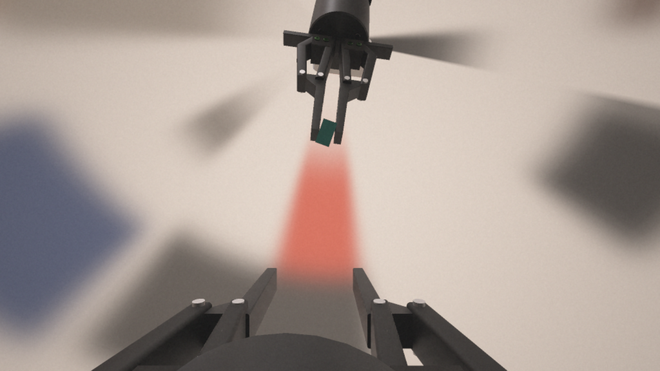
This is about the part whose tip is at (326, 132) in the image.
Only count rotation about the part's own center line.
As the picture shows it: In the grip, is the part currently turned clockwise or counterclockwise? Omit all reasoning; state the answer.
Clockwise
